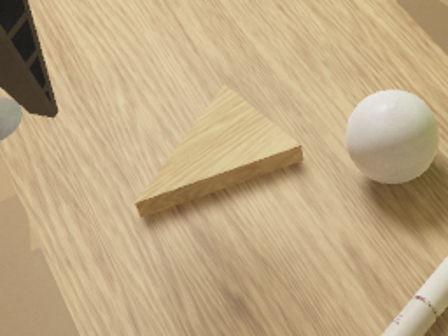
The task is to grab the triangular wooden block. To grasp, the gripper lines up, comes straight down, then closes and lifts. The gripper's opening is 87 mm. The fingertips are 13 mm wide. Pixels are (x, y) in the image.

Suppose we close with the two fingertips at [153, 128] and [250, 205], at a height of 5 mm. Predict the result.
It's held firmly, and lifts cleanly.
